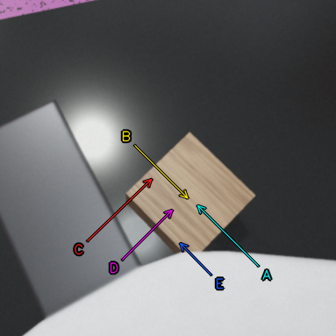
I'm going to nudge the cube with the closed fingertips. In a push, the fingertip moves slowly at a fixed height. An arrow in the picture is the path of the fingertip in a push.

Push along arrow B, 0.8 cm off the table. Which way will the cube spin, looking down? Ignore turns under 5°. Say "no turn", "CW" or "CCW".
CW
